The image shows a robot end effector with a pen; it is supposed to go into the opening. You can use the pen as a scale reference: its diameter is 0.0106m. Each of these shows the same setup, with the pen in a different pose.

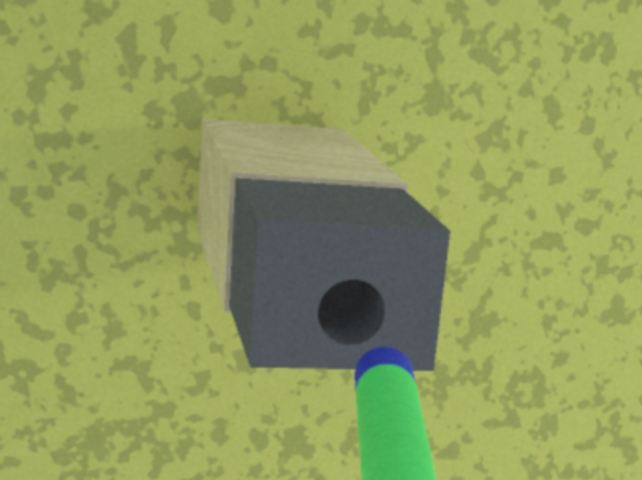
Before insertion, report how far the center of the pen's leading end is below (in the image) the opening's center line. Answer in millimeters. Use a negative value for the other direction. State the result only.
+3.3

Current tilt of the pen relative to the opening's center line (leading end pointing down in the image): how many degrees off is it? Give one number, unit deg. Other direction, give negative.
+2

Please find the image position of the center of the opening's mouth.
x=351, y=312

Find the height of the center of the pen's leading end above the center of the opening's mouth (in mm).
26.1 mm

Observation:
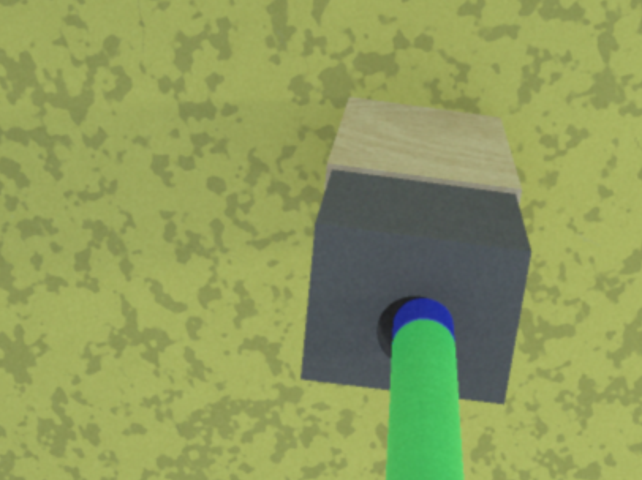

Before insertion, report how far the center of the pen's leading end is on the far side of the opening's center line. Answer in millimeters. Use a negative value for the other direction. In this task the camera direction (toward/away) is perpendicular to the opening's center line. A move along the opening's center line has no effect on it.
-2.2

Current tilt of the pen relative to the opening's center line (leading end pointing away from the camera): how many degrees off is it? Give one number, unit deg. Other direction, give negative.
-2

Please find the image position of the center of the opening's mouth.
x=414, y=332

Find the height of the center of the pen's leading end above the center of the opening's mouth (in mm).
2.1 mm

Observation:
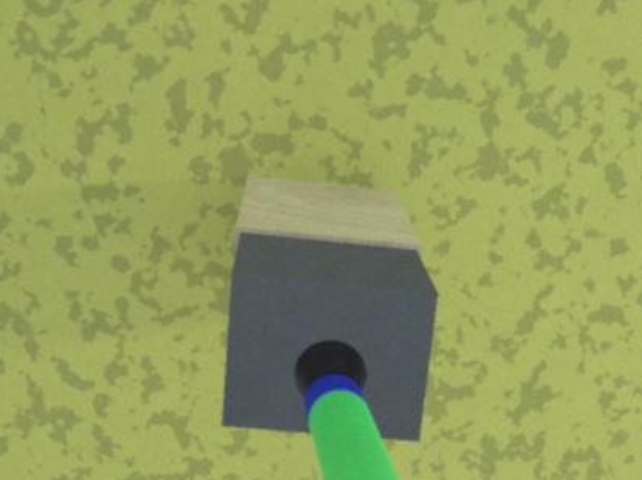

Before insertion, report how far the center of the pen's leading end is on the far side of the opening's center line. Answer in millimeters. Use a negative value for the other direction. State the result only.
+2.0

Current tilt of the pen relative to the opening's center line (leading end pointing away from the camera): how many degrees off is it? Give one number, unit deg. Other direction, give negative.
+1

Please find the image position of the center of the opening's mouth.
x=330, y=374

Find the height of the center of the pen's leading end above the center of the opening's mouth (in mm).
9.7 mm

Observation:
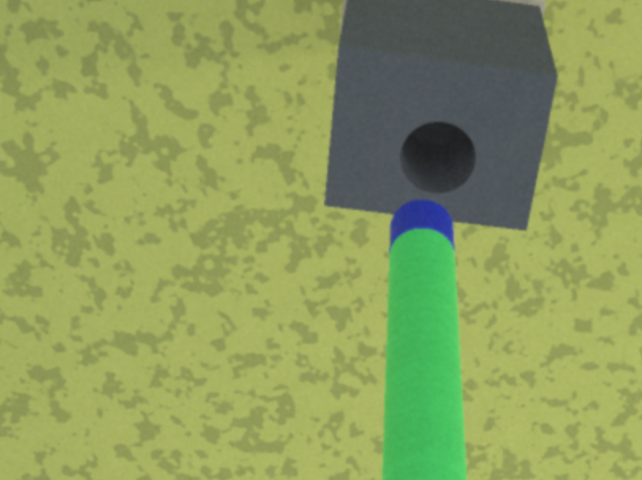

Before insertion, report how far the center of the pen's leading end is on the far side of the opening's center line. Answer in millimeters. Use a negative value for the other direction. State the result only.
+3.8

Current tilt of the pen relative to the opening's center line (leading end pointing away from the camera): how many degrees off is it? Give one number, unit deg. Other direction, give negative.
-2

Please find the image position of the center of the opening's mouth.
x=438, y=158

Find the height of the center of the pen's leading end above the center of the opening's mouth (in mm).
19.1 mm

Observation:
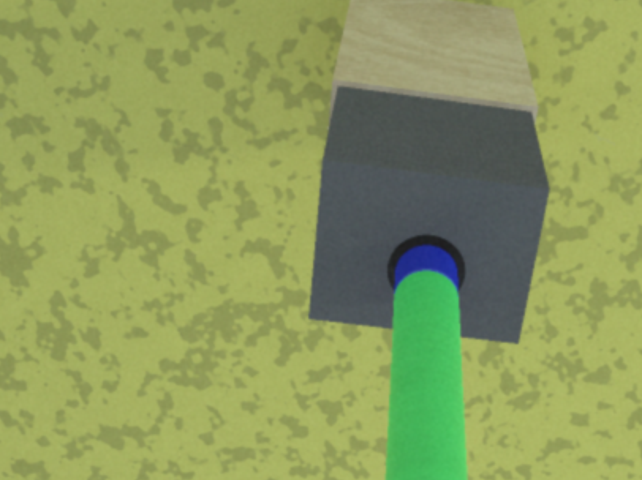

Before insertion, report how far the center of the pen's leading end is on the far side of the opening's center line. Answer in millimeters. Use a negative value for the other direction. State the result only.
0.0

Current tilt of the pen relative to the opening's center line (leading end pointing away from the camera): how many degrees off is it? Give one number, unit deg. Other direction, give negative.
0

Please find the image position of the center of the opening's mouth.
x=426, y=271

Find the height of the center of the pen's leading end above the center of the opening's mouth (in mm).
0.2 mm

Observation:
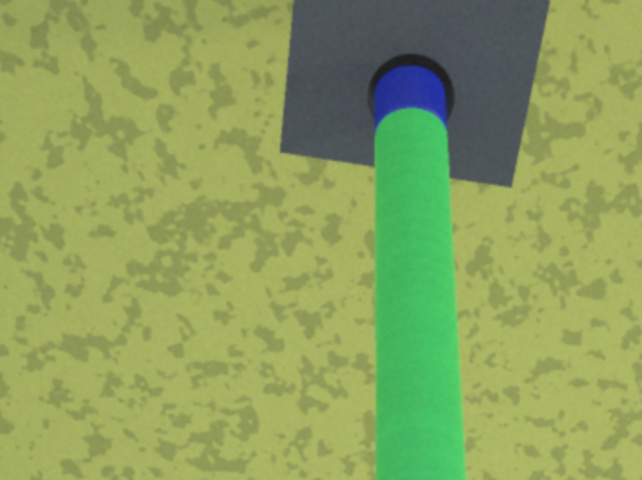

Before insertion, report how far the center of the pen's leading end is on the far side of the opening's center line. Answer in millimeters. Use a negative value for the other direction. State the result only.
-1.8

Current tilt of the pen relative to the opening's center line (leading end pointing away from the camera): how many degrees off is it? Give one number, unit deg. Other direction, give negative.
-20

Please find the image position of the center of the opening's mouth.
x=411, y=97

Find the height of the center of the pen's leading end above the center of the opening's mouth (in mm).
2.7 mm

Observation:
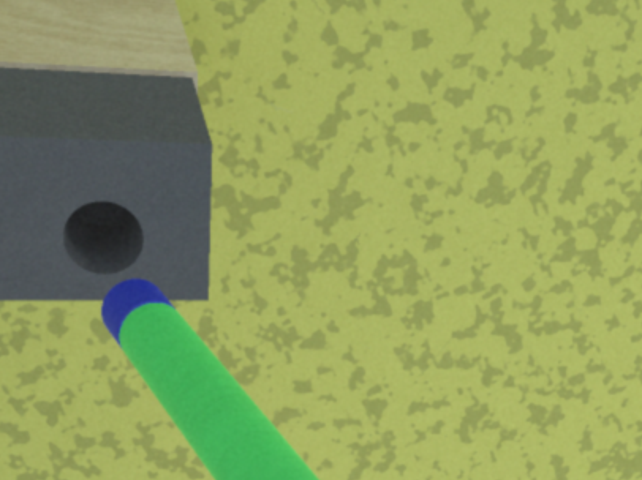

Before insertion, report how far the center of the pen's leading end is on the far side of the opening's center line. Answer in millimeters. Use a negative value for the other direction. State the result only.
+4.4

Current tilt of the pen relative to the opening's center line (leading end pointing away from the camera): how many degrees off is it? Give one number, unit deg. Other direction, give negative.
+1

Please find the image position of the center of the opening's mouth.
x=103, y=238

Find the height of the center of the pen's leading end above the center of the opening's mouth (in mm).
18.4 mm

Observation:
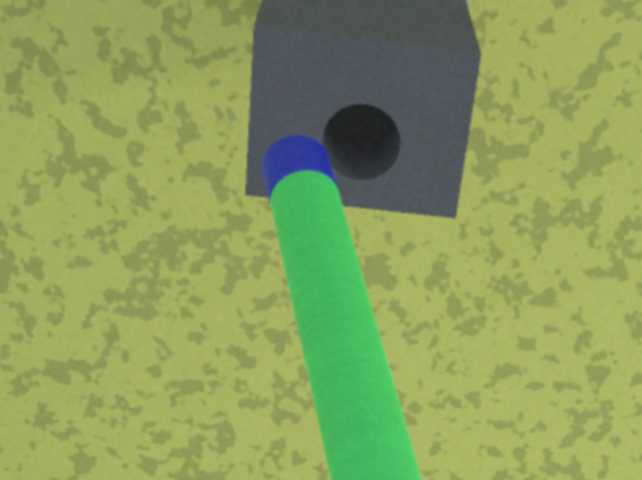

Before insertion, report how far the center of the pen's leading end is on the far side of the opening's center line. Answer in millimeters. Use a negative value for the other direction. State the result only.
-1.9

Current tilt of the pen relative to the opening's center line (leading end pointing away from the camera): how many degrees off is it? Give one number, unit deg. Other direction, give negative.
-12

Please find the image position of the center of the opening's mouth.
x=361, y=142

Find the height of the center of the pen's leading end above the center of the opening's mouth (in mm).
17.7 mm
